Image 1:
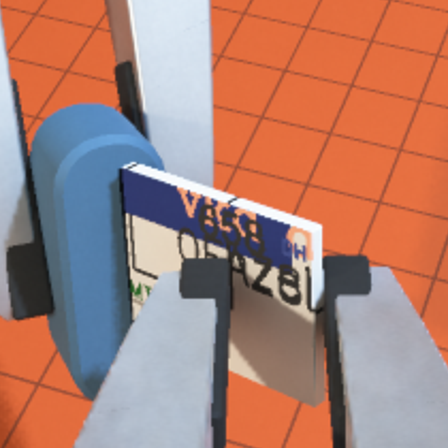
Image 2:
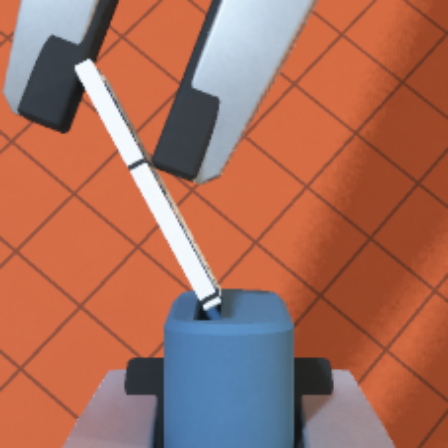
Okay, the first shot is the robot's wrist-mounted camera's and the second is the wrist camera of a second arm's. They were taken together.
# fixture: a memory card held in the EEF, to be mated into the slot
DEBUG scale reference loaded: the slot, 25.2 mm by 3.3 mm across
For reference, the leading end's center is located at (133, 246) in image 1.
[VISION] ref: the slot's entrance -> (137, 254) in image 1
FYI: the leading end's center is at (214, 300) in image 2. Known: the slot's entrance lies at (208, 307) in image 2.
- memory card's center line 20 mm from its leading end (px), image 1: (244, 289)
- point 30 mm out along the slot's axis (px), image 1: (208, 349)
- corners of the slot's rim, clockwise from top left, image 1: (117, 169), (141, 165), (155, 334), (133, 339)
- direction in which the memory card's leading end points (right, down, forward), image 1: [-0.76, -0.21, 0.61]
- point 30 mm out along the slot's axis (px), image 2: (208, 68)
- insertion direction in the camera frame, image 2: [0.00, 1.00, 0.08]
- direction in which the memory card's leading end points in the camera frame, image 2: [0.47, 0.88, 0.03]
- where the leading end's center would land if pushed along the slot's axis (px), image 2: (214, 308)
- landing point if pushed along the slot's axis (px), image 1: (130, 243)
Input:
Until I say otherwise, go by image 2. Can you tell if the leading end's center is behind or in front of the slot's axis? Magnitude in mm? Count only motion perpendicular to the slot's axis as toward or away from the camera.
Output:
1.7 mm in front
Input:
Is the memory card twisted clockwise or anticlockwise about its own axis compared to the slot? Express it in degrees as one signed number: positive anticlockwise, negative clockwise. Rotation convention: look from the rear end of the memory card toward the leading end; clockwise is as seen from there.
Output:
1
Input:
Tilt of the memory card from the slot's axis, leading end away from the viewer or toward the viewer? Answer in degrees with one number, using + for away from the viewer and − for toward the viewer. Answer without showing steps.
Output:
-3
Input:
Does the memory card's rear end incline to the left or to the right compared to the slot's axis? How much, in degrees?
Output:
28 degrees left
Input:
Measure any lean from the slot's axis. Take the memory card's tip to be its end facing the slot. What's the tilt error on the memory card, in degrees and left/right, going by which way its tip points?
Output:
28° right
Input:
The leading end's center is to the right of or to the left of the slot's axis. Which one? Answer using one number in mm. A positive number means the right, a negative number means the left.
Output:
0.8
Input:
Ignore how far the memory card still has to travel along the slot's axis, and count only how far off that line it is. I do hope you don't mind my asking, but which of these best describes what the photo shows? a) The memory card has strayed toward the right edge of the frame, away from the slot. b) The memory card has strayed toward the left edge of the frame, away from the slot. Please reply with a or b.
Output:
a
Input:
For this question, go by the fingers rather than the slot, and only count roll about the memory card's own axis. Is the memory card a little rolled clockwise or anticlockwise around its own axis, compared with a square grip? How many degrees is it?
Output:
1 degree anticlockwise
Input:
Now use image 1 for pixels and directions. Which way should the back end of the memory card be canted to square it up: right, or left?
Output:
It should be canted left.
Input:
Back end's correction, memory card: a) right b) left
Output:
b
